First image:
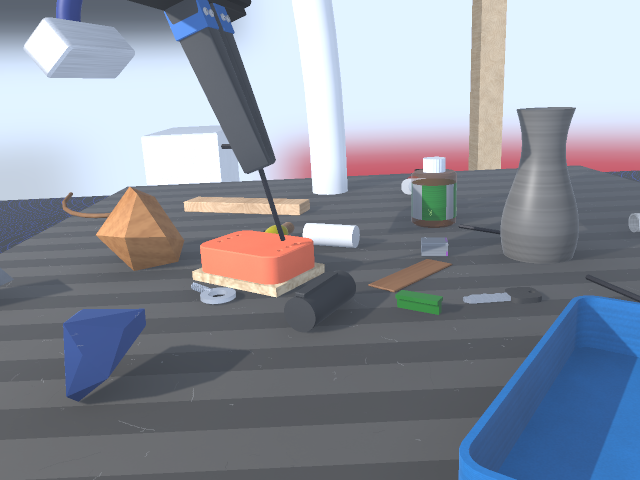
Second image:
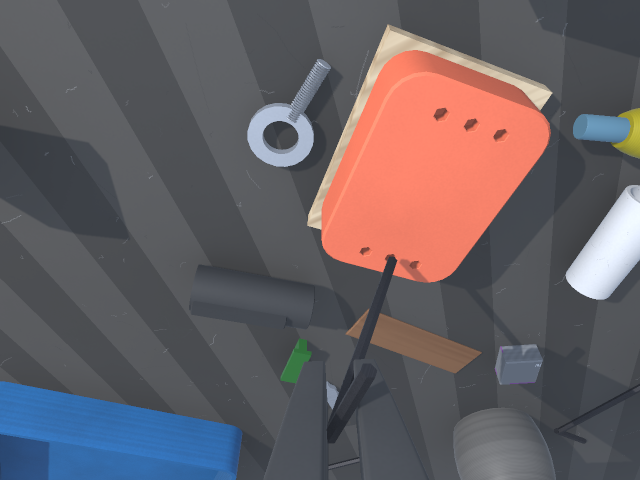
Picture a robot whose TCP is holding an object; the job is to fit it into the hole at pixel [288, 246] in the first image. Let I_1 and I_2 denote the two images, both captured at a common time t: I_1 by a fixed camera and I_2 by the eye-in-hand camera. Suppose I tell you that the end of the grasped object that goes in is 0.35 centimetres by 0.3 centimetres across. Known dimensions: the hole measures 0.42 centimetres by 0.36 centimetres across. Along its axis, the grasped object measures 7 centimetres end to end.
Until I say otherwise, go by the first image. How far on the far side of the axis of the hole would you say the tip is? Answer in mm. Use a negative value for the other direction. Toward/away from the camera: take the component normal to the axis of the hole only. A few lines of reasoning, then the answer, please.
The first image: tip at (283, 240), hole at (288, 246)
The second image: tip at (392, 260), hole at (390, 258)
Let g be the gap along the axis, d the offset away from the first image's camera, and s the offset to the right in the first image
s ≈ -3.5 mm
In the first image it looks 4.7 mm out along the axis: 0.96 g + 0.27 d = 4.7
In the second image it looks 0.4 mm across the axis (right is positive): 0.99 d + 0.11 s = 0.4
Solving: g = 4.7 mm, d = 0.8 mm
Final answer: 0.8
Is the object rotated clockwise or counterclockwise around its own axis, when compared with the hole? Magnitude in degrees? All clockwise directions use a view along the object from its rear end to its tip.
Can't tell exactly from this view: somewhere between 25° clockwise and 8° counterclockwise. A closer look or another angle would help.
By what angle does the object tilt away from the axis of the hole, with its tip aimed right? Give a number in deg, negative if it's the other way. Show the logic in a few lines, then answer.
Tip at (283, 240)
50 mm back along its center line: (261, 173)
If it were straight, that would be at (278, 164)
The difference has a component of 16.5 px left
At about 1.6 px/mm, that's 16.5 / 1.6 = 10.3 mm
Its rear end leans asin(10.3 / 50) = 12° that way, so its tip points right
Final answer: 12
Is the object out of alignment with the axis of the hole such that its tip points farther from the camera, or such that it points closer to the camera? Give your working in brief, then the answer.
If it were straight, the object would be seen about 75° from end-on
It's seen about 60° from end-on
Its rear end leans 75 - 60 = 15° closer to the camera, so its tip points farther from the camera
Final answer: Farther
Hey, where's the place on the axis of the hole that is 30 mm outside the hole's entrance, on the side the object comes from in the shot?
(286, 202)
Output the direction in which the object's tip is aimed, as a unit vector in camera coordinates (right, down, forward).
[0.23, 0.83, 0.51]
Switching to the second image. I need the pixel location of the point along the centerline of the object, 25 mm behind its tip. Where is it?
(375, 307)
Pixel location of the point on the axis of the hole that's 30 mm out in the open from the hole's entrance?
(402, 326)
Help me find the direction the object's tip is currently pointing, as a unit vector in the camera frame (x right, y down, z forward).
[0.32, -0.52, 0.79]
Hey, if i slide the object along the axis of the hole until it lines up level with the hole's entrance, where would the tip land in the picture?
(390, 250)
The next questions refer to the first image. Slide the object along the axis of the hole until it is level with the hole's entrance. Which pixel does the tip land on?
(283, 246)
